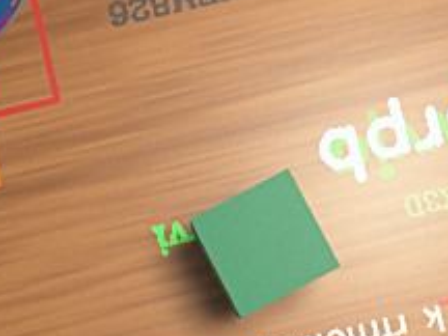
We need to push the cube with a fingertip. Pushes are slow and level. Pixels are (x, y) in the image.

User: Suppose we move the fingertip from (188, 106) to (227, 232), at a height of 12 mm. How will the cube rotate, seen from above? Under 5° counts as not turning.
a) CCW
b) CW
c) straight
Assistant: a
